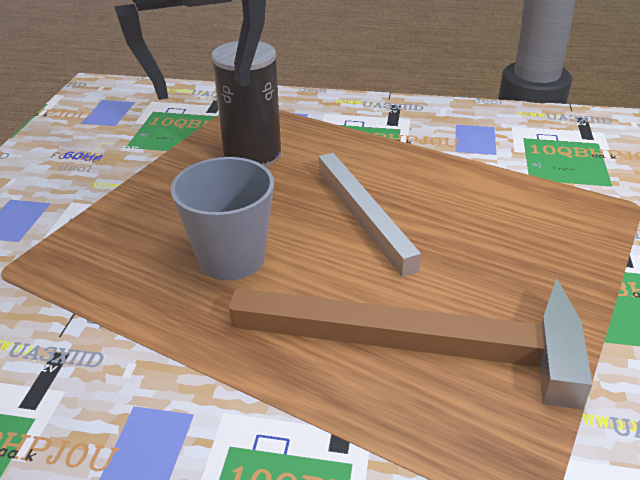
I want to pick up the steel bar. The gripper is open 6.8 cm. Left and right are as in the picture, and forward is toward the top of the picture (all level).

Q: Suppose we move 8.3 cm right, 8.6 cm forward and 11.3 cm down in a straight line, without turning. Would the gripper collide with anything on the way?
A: Yes
